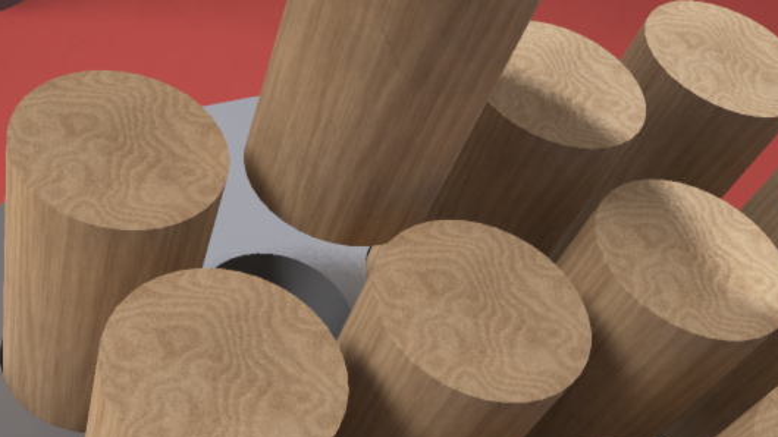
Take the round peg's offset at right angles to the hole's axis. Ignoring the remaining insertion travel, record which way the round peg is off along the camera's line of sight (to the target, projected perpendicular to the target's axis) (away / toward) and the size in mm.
Toward, 2.1 mm

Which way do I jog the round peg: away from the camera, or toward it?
away

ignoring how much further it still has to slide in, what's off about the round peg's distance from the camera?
it's too close

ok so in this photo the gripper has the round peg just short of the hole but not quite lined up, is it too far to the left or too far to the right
too far to the right

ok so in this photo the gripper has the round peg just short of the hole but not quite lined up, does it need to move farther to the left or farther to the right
farther to the left
